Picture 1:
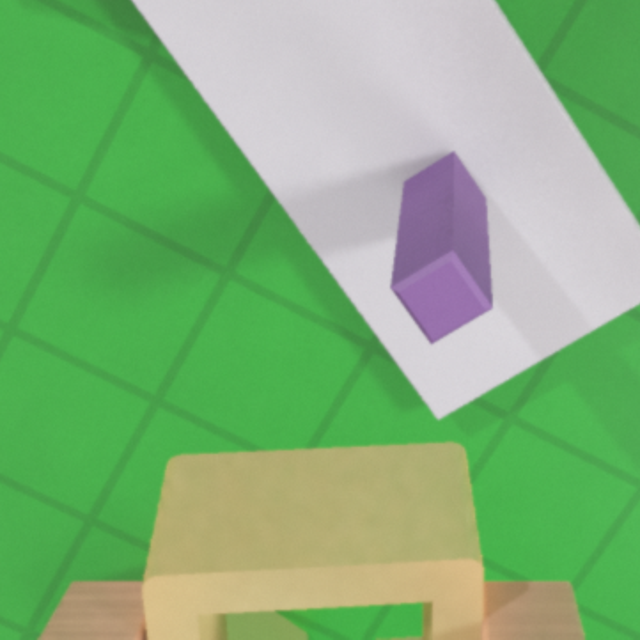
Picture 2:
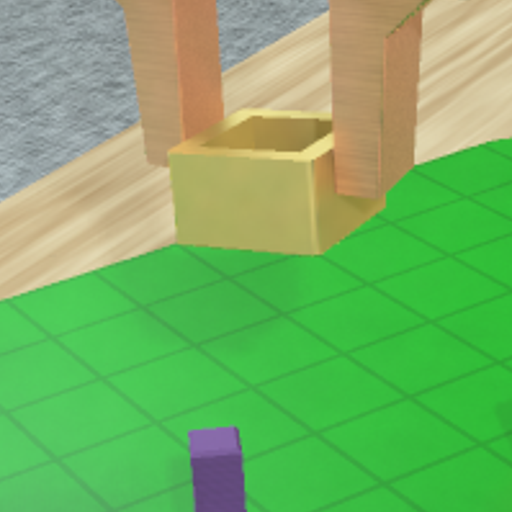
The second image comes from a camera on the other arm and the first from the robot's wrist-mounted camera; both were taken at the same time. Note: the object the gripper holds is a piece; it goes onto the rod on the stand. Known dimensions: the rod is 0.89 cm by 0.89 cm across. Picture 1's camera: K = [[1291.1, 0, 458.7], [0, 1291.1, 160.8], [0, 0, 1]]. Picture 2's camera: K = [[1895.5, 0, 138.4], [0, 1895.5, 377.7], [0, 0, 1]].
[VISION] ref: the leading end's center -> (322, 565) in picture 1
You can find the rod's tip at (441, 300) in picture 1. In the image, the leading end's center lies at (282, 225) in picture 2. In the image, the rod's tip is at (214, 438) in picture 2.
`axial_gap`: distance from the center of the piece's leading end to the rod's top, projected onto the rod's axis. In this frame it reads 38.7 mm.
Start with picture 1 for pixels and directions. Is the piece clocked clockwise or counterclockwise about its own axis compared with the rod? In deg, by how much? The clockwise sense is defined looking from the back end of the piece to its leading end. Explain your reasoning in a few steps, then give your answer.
Across its leading end, its midline runs from (178, 573) to (464, 557)
Matched to the rod, that would run from (207, 632) to (442, 496)
So it's rolled about 33° clockwise
=> Clockwise, 33°
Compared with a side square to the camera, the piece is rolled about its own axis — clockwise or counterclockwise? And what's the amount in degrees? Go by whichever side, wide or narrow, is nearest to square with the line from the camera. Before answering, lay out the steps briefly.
Across its leading end, its midline runs from (178, 573) to (464, 557)
Square to the camera, that would run from (177, 567) to (464, 563)
So it's rolled about 3° counterclockwise
=> Counterclockwise, 3°
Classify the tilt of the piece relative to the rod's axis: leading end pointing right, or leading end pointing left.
Left
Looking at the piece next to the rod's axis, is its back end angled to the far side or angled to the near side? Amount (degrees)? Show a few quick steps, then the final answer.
If it were straight, the piece would be seen about 36° from end-on
It's seen about 40° from end-on
Its back end leans 40 - 36 = 4° to the far side, so its leading end points to the near side
=> Far side, 4°
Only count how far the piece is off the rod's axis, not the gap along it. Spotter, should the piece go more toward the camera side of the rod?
Yes
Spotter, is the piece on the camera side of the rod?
No
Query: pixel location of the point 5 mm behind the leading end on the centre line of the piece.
(322, 603)
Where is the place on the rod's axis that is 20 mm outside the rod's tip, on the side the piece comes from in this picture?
(439, 379)
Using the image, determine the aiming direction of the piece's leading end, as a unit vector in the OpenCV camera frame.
[-0.08, -0.39, 0.92]
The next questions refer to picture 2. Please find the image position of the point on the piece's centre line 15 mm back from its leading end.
(275, 137)
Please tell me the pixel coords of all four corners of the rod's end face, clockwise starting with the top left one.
(192, 429), (234, 426), (237, 447), (194, 451)
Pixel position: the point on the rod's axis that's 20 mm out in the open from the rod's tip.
(206, 338)
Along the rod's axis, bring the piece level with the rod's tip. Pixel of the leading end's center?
(293, 424)
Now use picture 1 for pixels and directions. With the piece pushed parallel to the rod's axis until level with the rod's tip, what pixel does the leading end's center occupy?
(354, 372)
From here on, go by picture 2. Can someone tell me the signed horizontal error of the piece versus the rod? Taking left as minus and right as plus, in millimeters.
+13.9 mm
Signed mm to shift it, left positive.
13.9 mm
